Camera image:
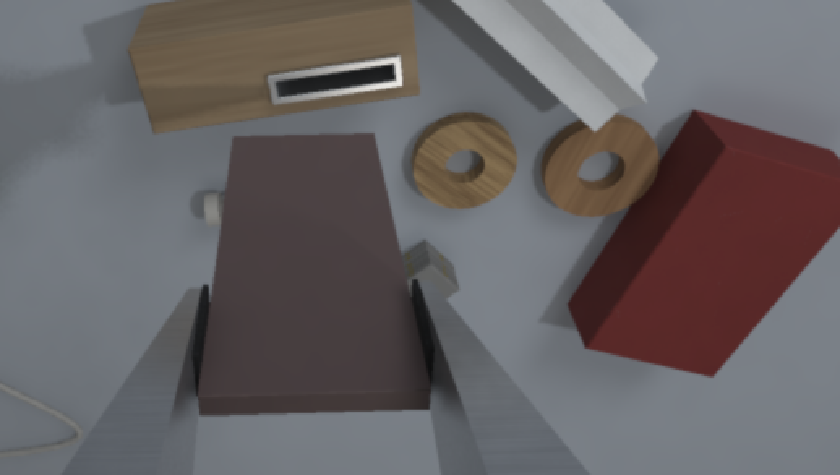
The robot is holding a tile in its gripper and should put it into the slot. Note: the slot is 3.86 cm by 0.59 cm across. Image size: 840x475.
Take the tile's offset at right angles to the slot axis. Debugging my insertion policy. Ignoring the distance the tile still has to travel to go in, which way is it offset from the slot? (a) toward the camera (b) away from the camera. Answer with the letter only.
a

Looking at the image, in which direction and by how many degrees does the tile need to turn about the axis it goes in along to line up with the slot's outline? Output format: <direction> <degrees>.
counterclockwise 8

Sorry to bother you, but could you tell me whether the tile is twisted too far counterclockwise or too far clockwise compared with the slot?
Clockwise

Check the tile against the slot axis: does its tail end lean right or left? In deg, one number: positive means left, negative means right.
-1

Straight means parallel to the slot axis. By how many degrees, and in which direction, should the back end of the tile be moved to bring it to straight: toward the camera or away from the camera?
4°, away from the camera

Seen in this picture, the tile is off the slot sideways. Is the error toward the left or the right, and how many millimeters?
Toward the left, 10.0 mm

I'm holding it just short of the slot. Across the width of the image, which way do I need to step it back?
To the right.
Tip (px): (303, 141)
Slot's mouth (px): (335, 81)
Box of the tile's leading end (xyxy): [232, 132, 374, 151]
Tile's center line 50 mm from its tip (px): (308, 247)
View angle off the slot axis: 26°
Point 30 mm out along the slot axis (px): (339, 126)
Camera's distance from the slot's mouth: 25.6 cm
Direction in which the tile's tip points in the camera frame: [-0.02, -0.50, 0.87]
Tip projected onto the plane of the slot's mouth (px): (303, 61)
